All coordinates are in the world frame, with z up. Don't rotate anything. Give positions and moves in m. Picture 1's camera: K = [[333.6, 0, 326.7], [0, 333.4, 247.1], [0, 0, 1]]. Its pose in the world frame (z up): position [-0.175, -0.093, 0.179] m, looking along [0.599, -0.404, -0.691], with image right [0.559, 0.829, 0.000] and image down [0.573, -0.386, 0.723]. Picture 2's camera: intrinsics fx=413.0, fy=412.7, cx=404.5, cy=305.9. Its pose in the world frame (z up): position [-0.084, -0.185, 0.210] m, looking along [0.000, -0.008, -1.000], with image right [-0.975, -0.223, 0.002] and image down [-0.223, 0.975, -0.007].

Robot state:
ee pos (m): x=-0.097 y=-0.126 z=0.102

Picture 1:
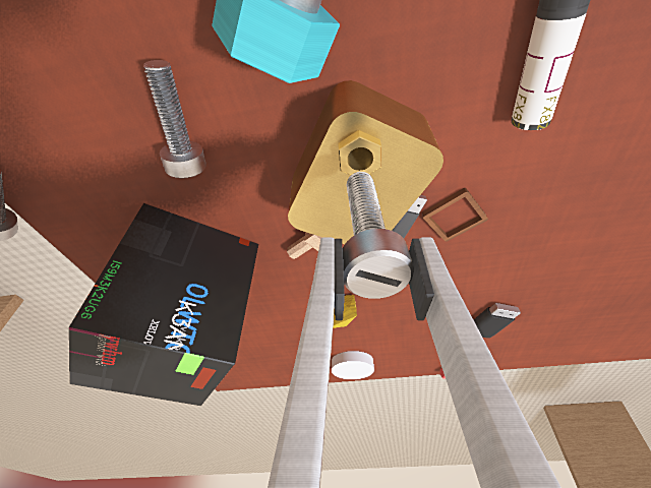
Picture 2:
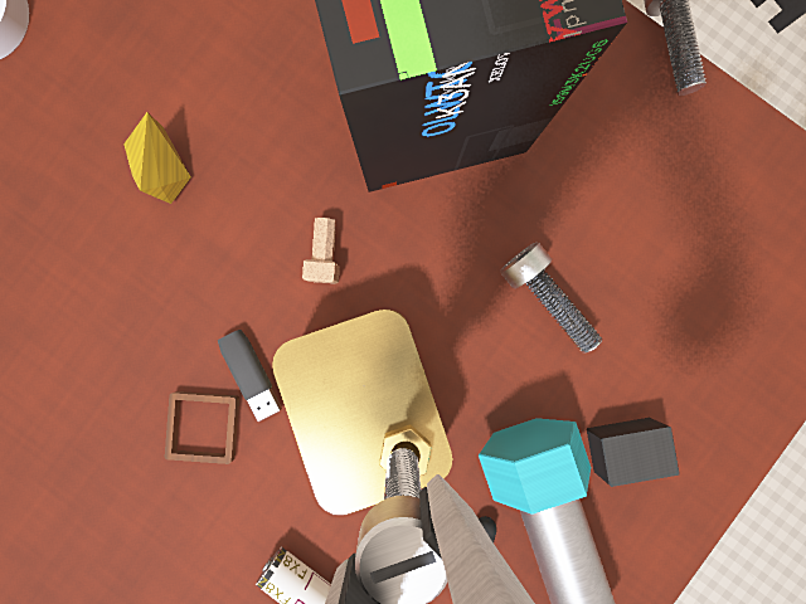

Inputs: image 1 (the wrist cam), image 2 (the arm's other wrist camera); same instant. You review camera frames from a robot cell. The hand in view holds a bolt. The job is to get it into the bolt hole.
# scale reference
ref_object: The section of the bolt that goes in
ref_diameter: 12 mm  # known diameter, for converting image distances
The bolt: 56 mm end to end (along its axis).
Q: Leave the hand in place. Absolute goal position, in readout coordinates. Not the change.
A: x=-0.097 y=-0.126 z=0.102
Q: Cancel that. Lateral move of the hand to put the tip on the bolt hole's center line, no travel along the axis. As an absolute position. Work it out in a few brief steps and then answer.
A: Now at x=-0.097 y=-0.126 z=0.102
Move by x=-0.002 y=0.002 z=0.000
x: -0.097 - 0.002 = -0.099
y: -0.126 + 0.002 = -0.124
z: 0.102 + 0.000 = 0.102
Answer: x=-0.099 y=-0.124 z=0.102
